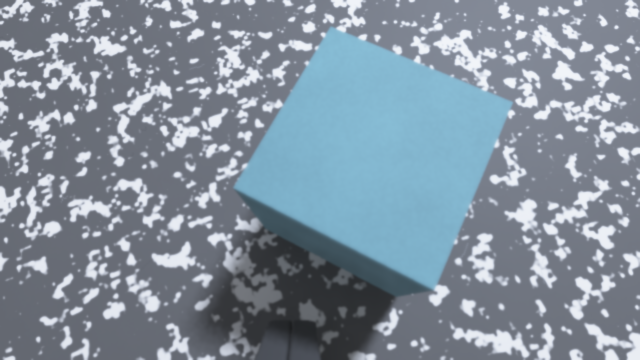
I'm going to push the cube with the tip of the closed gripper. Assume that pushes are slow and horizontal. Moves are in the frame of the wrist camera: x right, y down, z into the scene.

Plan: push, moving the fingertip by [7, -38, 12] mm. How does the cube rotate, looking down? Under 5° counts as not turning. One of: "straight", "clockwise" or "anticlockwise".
clockwise

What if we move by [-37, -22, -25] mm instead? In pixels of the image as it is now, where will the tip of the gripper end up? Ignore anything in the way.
[108, 265]
